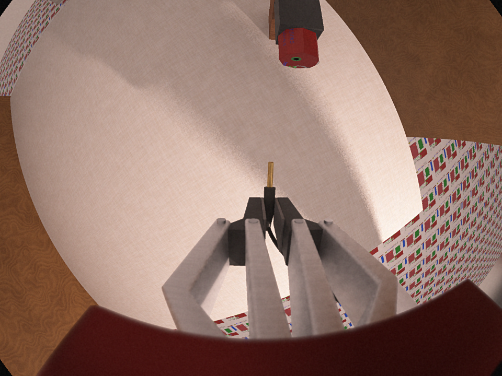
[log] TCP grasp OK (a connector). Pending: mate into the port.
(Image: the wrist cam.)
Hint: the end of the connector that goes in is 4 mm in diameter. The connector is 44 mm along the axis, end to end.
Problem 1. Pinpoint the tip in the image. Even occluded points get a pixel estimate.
(270, 161)
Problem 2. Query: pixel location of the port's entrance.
(296, 59)
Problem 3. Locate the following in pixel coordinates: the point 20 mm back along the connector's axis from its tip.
(269, 190)
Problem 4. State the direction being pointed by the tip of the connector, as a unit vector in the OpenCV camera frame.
[0.02, -0.98, -0.22]
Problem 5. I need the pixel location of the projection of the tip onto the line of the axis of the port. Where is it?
(296, 160)
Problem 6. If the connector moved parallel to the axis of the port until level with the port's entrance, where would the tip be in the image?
(271, 48)
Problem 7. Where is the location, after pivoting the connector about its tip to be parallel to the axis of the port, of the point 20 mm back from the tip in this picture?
(270, 190)
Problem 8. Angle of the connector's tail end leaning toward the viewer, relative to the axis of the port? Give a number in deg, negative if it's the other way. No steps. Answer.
+1.4
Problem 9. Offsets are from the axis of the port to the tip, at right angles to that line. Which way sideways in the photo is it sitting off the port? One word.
left
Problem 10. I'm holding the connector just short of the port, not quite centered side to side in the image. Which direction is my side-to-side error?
Leftward.
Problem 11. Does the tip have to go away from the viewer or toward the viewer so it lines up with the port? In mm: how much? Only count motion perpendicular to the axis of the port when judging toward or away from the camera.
away, 18 mm
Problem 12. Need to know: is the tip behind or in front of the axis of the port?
in front
